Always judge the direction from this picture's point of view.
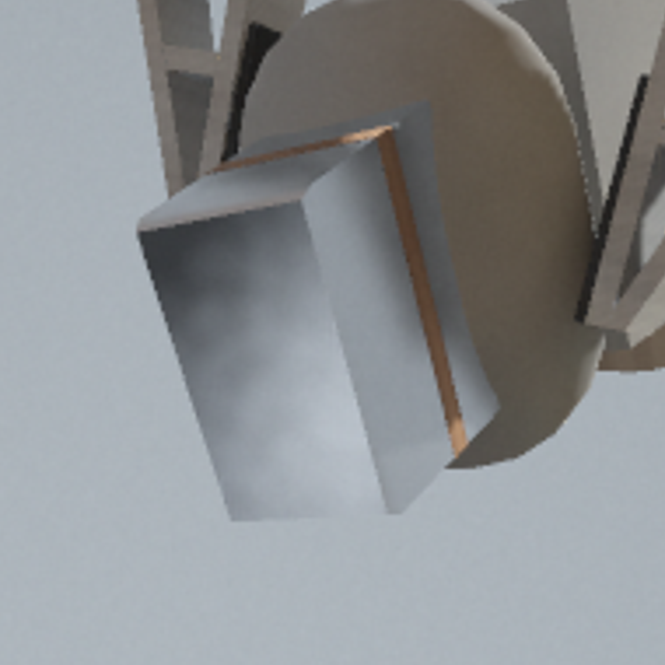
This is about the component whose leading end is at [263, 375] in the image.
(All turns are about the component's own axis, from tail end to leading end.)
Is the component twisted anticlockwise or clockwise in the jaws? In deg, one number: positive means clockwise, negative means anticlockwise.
-19
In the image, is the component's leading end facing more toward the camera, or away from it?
Toward
